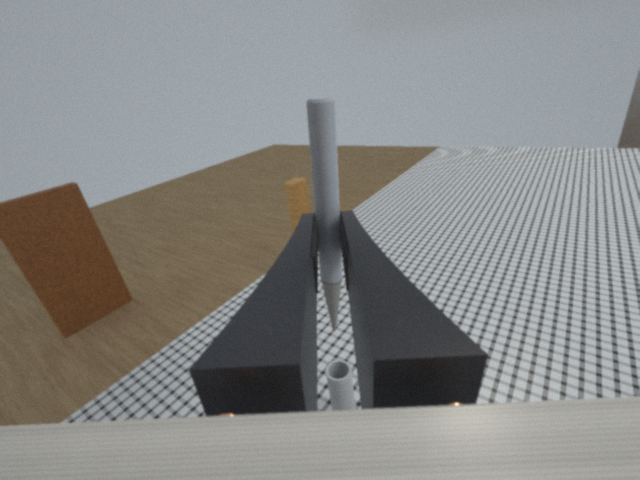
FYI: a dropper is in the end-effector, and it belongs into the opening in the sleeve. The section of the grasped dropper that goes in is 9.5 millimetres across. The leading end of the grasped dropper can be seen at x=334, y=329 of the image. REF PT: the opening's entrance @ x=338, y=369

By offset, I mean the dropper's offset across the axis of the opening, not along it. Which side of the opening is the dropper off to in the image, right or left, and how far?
Right, 0.9 mm

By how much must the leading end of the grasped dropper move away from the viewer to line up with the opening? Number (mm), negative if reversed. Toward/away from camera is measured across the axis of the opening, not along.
0.0

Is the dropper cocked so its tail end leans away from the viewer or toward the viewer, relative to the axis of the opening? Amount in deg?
Toward, 1 degree

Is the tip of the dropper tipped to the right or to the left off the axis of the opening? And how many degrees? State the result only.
Left, 3 degrees

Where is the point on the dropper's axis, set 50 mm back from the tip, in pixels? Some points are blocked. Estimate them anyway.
x=329, y=241

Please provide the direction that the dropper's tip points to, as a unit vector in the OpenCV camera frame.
[0.07, 0.88, 0.47]

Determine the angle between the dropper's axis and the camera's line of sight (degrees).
46 degrees

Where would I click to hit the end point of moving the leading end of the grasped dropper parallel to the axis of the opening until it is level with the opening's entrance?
x=340, y=369
